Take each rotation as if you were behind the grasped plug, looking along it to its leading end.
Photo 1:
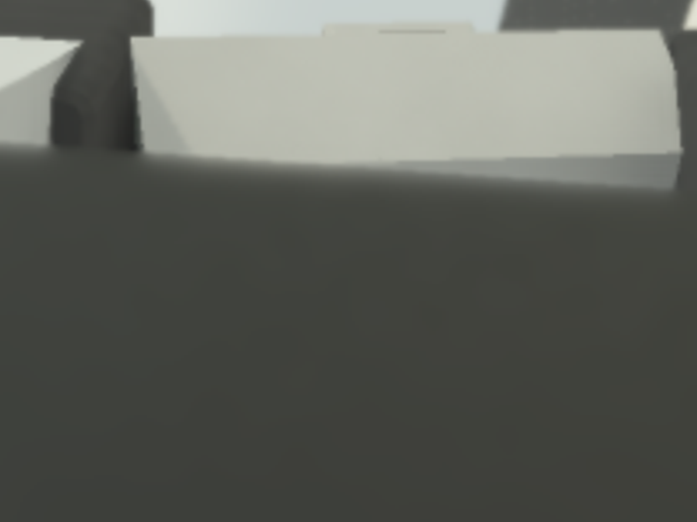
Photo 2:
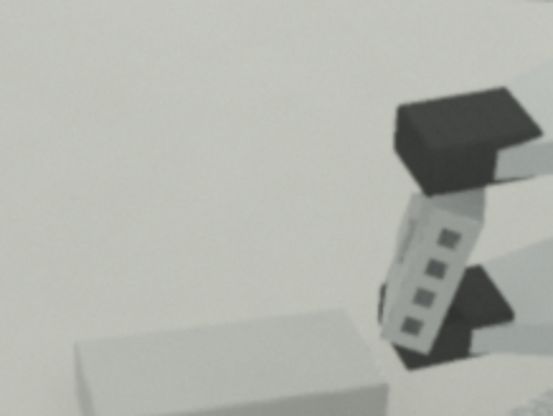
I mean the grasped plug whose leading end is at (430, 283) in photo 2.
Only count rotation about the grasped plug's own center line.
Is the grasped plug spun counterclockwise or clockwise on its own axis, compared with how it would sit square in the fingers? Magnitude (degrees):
Counterclockwise, 14°

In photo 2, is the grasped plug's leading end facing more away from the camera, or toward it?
Toward
